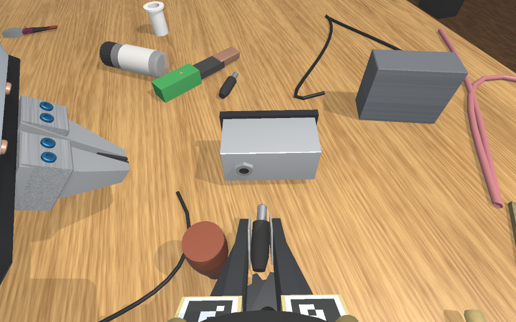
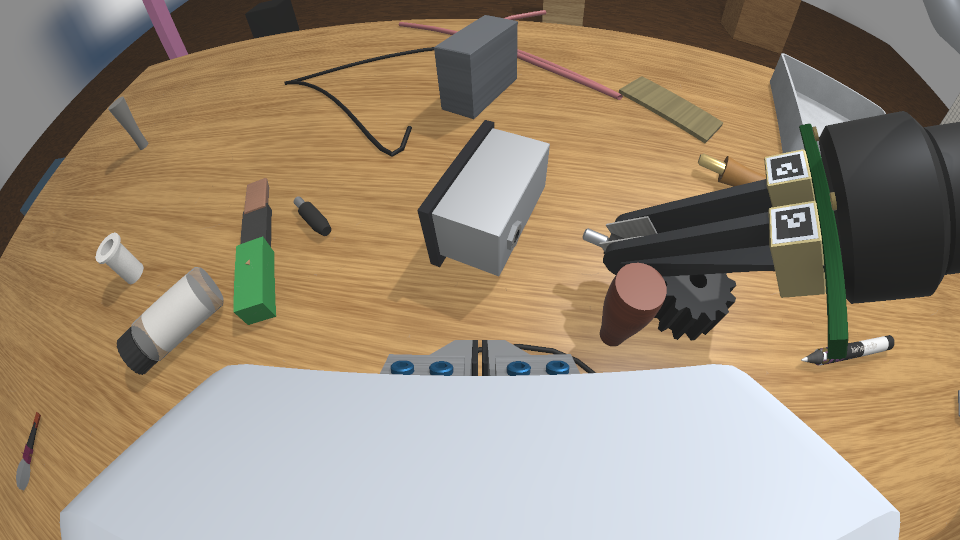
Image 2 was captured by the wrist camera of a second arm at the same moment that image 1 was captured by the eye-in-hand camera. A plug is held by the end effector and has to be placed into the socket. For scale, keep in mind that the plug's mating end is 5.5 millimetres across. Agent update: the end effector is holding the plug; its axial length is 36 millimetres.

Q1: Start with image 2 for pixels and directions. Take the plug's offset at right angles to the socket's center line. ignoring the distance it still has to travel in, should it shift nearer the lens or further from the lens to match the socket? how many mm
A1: nearer the lens, 4.3 mm
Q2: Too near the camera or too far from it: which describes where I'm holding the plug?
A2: Too far from it.
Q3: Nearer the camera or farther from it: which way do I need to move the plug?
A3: Nearer the camera.
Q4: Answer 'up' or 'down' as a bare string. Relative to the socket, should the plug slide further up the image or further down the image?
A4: down
